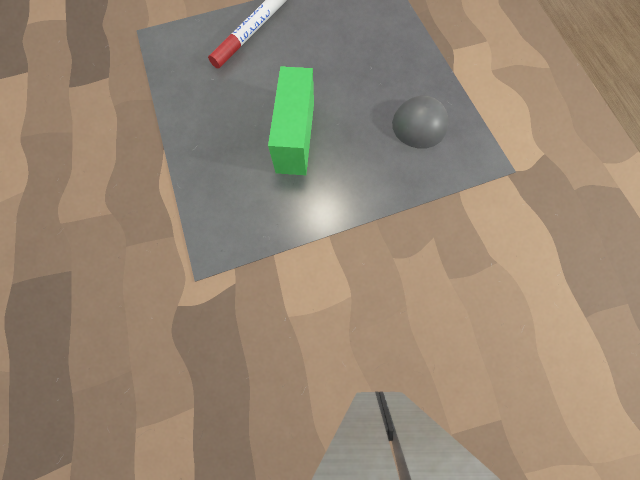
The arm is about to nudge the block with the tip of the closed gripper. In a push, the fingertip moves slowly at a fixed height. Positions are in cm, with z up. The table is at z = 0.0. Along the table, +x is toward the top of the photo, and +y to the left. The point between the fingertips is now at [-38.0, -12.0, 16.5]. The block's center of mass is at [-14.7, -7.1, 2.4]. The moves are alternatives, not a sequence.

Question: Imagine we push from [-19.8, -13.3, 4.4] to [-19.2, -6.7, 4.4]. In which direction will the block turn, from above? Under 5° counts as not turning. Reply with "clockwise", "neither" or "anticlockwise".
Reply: clockwise

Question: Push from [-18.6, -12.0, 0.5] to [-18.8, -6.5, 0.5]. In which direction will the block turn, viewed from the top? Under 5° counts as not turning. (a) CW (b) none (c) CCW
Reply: a

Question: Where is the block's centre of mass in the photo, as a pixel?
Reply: [293, 122]

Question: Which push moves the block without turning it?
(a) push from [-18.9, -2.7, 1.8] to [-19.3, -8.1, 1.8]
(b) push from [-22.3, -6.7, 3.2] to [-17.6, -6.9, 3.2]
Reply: (b)

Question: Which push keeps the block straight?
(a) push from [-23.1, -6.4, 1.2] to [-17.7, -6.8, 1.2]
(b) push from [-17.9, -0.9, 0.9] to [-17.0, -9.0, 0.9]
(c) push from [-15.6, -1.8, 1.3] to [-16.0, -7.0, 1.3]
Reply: (a)
